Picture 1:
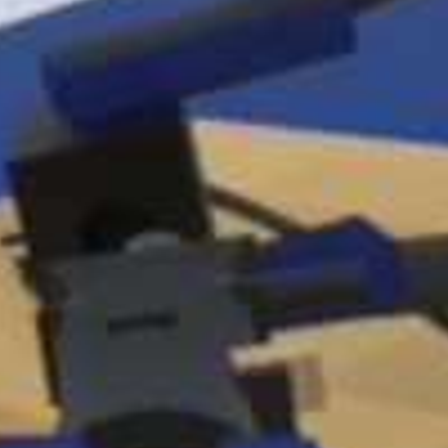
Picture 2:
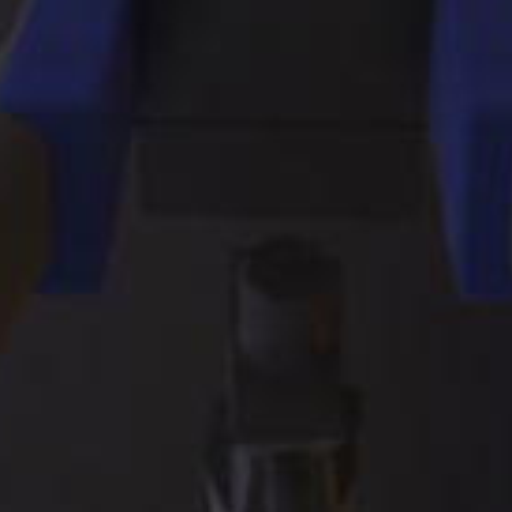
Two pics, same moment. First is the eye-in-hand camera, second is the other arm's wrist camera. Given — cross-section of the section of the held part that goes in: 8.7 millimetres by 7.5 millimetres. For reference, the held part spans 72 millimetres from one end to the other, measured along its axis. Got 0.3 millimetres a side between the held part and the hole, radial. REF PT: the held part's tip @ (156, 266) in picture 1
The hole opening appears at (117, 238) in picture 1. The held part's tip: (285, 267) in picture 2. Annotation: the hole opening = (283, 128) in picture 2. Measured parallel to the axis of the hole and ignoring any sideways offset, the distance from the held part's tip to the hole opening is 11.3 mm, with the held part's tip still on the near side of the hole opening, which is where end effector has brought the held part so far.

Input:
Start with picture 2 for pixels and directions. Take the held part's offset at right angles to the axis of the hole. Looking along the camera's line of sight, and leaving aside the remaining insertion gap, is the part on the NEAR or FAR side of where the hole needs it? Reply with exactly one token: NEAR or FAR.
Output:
NEAR

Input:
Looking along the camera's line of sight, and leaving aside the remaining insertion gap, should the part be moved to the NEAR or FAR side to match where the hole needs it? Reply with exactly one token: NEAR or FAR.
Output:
FAR

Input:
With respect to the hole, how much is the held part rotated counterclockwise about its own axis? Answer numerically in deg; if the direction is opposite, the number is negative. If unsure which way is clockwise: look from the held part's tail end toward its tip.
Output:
-4
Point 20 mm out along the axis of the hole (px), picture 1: (113, 300)
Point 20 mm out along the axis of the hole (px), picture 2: (281, 301)
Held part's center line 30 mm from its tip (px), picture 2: (280, 502)
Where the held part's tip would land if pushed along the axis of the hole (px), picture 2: (286, 165)
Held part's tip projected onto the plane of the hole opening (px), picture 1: (156, 233)
